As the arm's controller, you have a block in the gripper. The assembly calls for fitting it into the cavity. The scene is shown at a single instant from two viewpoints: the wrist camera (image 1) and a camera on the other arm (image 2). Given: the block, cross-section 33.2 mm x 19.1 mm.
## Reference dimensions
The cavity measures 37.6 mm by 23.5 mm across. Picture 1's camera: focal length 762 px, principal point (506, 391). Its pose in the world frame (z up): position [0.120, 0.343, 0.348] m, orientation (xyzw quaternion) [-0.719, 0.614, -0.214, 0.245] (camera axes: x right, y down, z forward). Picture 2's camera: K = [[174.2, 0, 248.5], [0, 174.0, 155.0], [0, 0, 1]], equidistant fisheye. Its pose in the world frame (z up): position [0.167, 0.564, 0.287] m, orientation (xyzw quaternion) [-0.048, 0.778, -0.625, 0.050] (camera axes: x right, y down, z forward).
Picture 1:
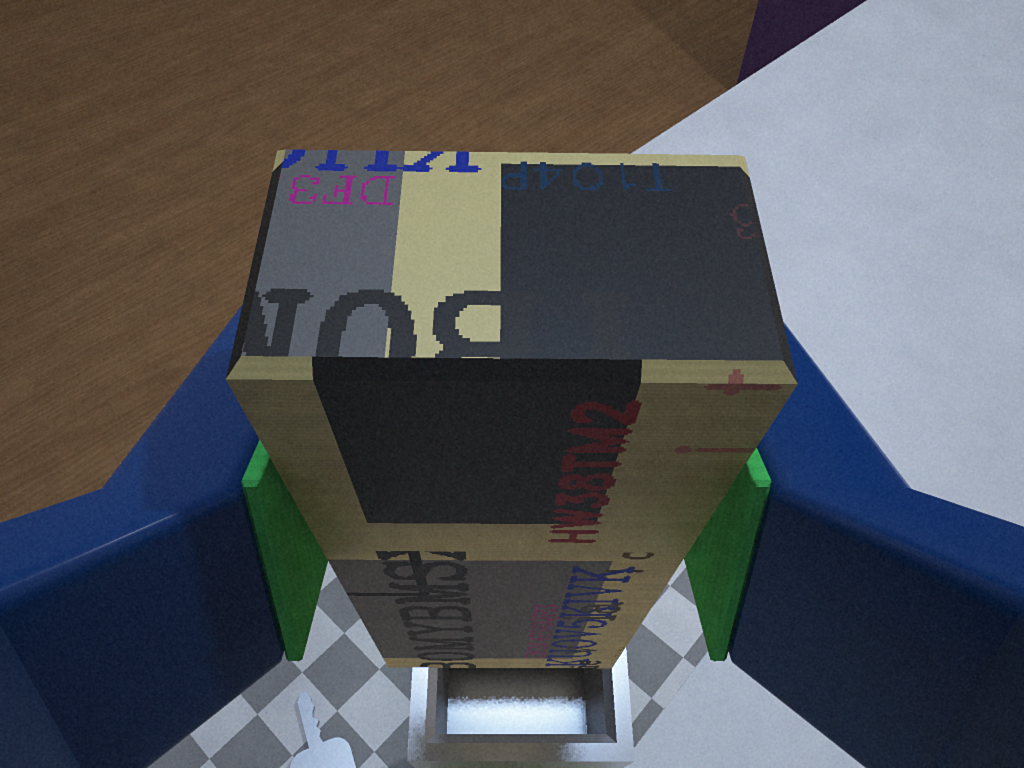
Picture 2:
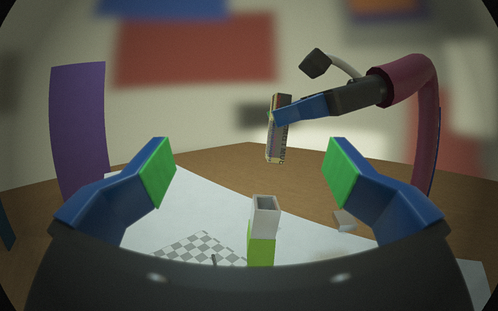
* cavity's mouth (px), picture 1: (520, 676)
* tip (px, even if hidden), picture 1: (500, 605)
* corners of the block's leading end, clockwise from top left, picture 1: (404, 551), (597, 552), (604, 662), (396, 662)
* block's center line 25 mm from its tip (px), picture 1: (502, 551)
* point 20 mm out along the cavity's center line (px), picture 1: (522, 658)
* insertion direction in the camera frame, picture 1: [-0.01, 0.51, 0.86]
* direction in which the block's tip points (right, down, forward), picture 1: [-0.02, 0.52, 0.86]
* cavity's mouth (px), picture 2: (266, 202)
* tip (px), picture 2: (273, 160)
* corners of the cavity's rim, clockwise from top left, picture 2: (257, 195), (272, 197), (276, 209), (258, 208)
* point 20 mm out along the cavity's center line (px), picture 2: (268, 189)
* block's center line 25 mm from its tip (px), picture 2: (276, 141)
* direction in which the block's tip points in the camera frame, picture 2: [-0.10, 0.97, 0.20]
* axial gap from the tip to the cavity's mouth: 61 mm
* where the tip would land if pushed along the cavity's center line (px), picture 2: (266, 203)
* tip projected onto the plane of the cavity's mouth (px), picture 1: (500, 677)

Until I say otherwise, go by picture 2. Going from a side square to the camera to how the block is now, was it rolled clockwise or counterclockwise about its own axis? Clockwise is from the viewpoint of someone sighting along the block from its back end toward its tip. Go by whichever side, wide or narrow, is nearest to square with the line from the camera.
counterclockwise

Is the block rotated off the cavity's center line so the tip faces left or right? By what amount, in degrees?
1° right

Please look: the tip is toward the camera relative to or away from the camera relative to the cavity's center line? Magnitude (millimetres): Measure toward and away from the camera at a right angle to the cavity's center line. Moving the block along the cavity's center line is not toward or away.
4 mm toward

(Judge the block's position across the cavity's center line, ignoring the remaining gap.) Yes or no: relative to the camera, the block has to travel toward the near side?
No
